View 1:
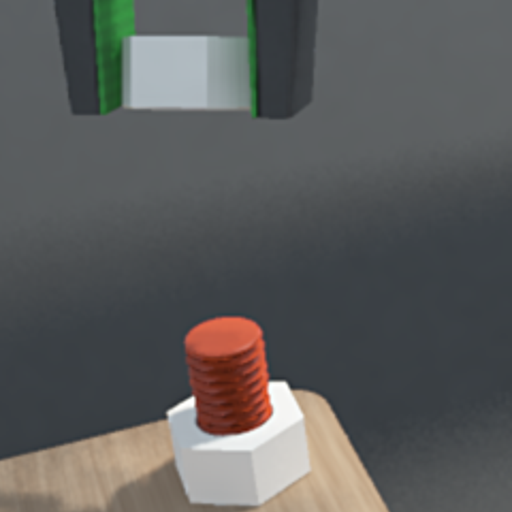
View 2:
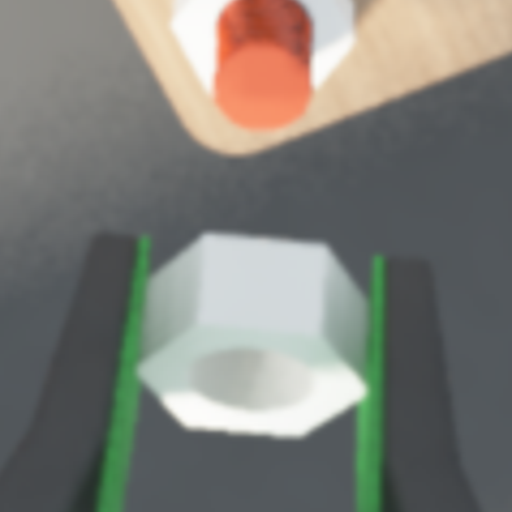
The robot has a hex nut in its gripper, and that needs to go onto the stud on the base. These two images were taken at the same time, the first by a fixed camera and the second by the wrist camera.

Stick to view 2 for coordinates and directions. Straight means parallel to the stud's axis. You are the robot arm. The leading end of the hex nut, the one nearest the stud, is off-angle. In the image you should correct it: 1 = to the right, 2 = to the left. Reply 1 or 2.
2
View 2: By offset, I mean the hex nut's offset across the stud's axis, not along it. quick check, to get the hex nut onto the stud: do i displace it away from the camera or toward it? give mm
toward the camera, 1.9 mm
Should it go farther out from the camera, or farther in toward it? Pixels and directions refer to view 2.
Farther in toward the camera, 1.9 mm.
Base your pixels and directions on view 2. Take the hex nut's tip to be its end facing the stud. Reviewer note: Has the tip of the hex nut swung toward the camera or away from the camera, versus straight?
The tip has swung 21° toward the camera.
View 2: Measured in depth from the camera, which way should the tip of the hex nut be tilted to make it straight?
Away from the camera
